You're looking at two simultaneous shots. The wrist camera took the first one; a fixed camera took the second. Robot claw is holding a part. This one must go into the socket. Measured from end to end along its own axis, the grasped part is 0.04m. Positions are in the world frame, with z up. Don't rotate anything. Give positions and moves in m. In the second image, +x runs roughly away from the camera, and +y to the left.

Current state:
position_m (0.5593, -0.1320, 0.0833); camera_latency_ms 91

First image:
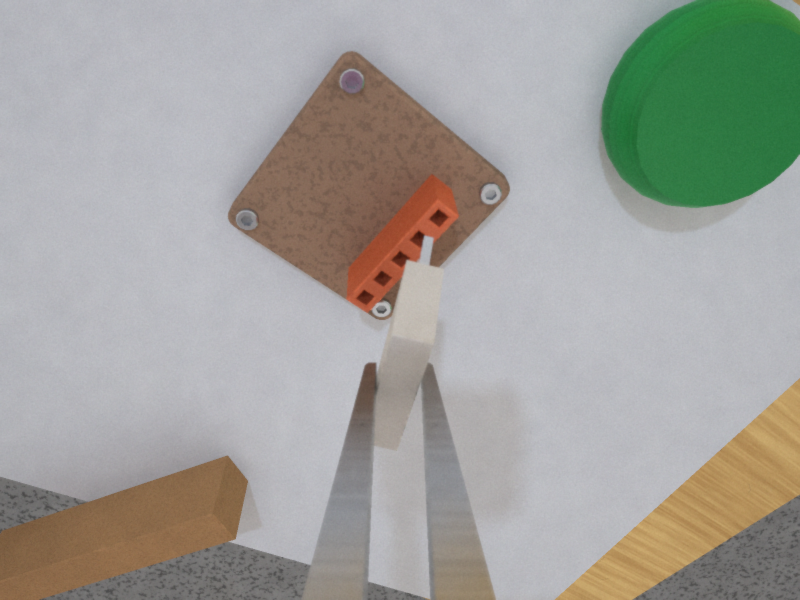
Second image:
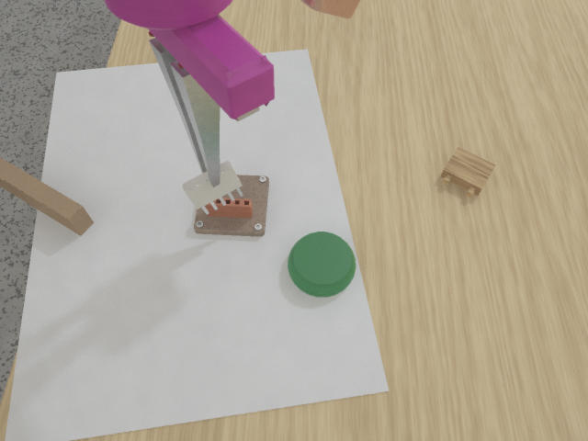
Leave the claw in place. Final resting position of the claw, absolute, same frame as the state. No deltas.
(0.5593, -0.1320, 0.0833)

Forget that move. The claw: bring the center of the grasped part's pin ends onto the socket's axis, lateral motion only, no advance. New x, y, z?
(0.5649, -0.1344, 0.0833)
